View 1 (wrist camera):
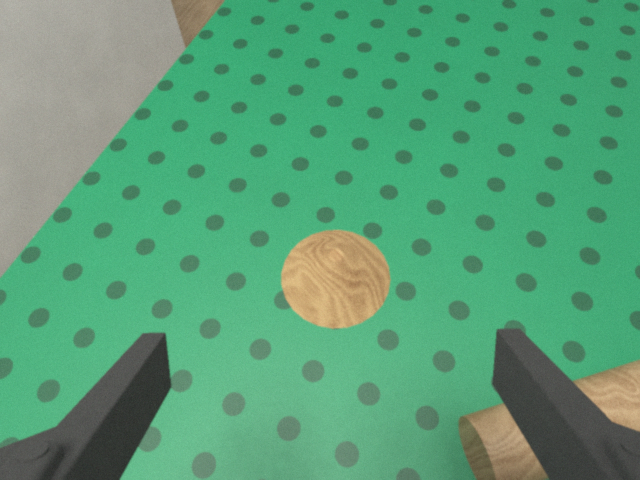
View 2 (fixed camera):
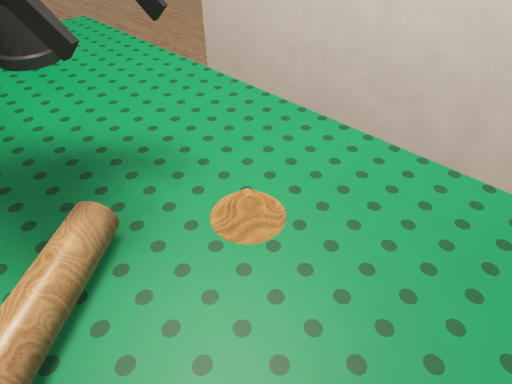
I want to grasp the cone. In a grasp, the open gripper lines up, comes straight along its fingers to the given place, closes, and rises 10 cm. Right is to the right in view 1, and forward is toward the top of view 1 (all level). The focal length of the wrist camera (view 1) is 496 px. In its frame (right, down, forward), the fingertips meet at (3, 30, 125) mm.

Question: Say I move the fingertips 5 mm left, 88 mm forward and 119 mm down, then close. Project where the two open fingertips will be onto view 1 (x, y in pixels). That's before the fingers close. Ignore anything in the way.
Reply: (246, 265) and (396, 263)

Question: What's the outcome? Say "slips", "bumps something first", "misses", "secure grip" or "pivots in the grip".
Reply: slips

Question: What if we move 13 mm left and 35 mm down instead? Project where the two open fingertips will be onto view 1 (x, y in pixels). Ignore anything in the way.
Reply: (160, 393) and (420, 391)

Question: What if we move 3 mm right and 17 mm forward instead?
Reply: (189, 298) and (493, 294)
